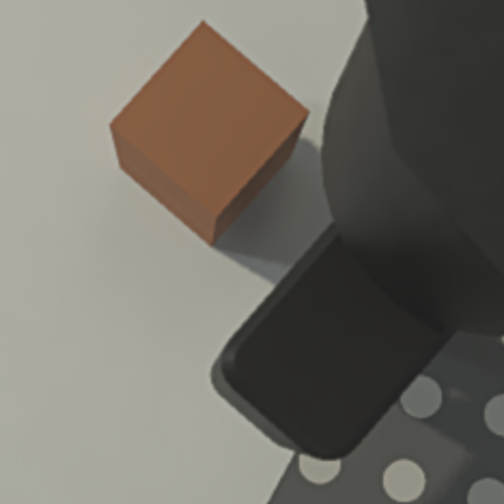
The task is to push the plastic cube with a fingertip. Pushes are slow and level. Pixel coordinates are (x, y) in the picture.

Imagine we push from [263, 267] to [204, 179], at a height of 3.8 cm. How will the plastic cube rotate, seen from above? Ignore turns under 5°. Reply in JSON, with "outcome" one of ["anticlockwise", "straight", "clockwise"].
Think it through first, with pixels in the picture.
In the picture, it goes mostly up.
The center of mass is at [207, 142]. Projected to the push's height, it's at [208, 123].
The push's line passes left of the center of mass.
Pushing up, left of the center of mass, turns it clockwise.
Answer: {"outcome": "clockwise"}
